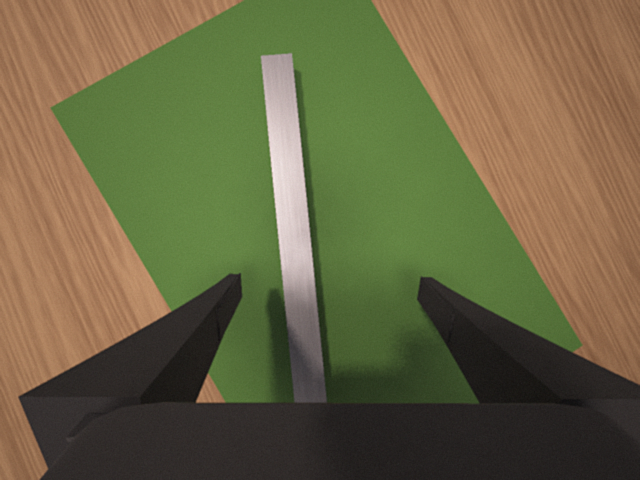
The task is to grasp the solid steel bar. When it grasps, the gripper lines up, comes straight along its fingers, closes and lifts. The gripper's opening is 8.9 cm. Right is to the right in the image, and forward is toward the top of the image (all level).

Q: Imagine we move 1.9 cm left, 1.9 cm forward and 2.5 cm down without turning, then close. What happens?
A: It's held firmly, and lifts cleanly.
